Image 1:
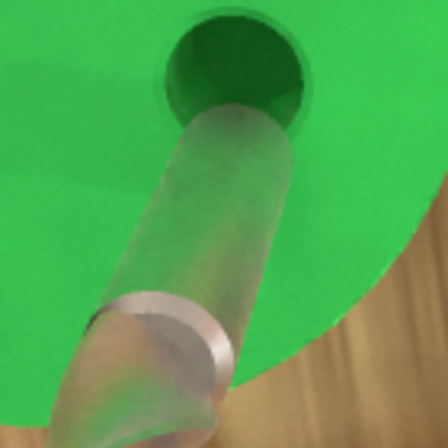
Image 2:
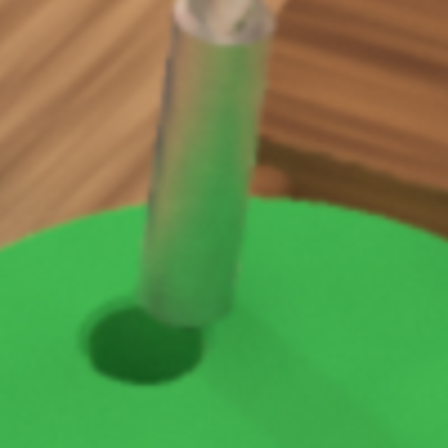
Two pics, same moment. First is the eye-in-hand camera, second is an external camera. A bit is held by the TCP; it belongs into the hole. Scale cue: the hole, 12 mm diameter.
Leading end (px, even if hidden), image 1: (237, 154)
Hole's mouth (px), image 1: (233, 86)
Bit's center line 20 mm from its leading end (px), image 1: (198, 253)
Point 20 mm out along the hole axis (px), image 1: (205, 143)
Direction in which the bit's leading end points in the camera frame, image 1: [0.04, -0.41, 0.91]
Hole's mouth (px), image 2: (145, 338)
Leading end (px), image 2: (183, 303)
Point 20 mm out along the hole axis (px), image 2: (143, 188)
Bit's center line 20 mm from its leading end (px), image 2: (205, 146)
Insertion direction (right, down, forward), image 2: [0.03, 0.77, 0.63]
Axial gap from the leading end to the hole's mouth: 0.6 mm
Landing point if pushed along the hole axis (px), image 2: (183, 308)
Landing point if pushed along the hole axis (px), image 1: (238, 153)
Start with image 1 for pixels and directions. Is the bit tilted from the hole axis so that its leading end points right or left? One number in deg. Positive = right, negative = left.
3
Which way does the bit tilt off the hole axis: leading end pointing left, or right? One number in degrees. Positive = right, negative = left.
3
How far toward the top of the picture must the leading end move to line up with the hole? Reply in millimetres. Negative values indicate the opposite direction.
5.9
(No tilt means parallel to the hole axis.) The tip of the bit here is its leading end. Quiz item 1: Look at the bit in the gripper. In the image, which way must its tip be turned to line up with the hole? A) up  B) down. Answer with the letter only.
B
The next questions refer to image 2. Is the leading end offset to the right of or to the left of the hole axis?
Right
